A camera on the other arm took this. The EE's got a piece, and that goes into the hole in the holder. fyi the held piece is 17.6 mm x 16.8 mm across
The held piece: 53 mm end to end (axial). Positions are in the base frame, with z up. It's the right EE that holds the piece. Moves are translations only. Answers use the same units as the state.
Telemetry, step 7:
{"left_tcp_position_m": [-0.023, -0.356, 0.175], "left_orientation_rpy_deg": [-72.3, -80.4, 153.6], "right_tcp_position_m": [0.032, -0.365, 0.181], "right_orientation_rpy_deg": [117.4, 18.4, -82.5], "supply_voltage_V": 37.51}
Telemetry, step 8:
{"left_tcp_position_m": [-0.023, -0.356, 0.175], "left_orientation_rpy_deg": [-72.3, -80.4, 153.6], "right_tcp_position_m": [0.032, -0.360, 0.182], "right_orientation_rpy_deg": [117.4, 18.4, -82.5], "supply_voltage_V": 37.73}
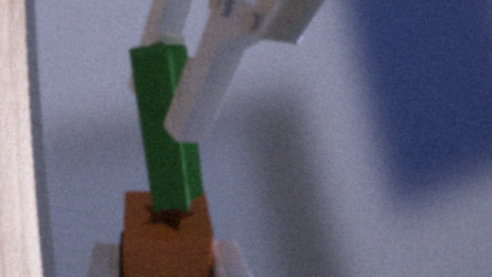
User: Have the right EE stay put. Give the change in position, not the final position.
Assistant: [0.000, 0.000, 0.000]
